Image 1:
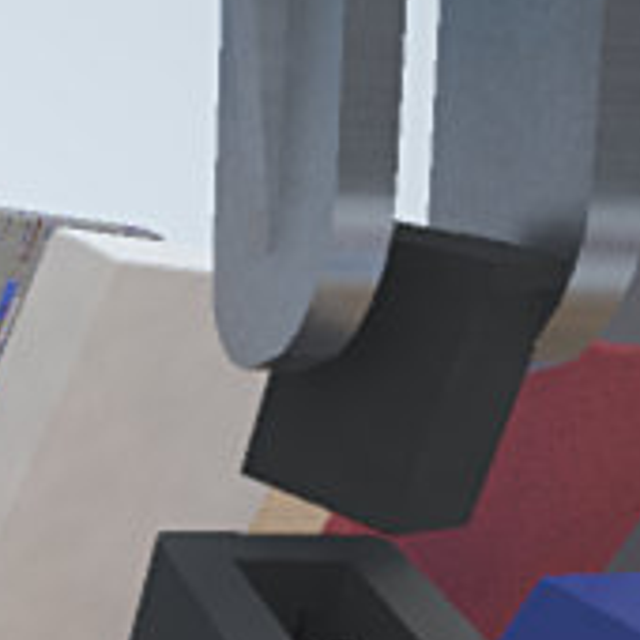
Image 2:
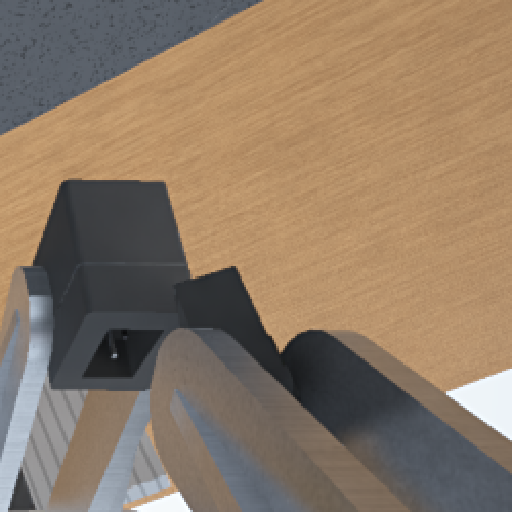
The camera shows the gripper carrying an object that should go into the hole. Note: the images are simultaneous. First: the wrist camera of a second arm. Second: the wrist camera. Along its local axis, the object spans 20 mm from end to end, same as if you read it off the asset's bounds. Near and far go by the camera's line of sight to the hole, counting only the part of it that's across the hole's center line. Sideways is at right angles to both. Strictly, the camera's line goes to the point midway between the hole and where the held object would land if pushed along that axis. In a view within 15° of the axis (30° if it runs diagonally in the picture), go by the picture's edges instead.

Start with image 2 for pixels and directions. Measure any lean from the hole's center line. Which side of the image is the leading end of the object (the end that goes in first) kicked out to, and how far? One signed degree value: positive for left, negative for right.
5°
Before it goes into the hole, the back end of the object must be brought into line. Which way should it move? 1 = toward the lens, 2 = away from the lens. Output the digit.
2
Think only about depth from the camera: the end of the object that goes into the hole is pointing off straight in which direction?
Away from the camera
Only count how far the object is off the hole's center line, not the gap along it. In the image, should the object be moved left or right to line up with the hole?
Left
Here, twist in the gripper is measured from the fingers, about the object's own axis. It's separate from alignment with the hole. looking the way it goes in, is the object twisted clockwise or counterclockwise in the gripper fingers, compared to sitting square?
counterclockwise
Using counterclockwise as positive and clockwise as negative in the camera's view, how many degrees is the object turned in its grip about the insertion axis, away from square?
+25°
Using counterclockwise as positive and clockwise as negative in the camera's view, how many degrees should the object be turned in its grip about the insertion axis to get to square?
-25°
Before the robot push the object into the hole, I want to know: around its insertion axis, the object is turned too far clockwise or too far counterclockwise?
Too far counterclockwise
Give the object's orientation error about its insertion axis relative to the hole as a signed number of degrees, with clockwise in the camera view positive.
-25°
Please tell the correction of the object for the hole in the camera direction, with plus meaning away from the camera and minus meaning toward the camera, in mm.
+11.1 mm
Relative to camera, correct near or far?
Far
